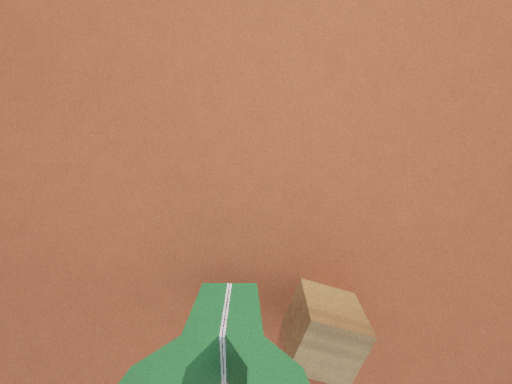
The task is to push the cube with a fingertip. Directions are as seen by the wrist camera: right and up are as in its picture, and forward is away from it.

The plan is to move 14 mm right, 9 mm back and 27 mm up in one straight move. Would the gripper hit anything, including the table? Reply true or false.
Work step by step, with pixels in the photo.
Path of the gripper's tip: (230, 303) to (264, 240)
Height above the table: 12 mm to 12 mm
Nothing is in the way.
Answer: false

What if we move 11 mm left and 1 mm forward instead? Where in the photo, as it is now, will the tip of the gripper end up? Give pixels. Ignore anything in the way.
(203, 302)
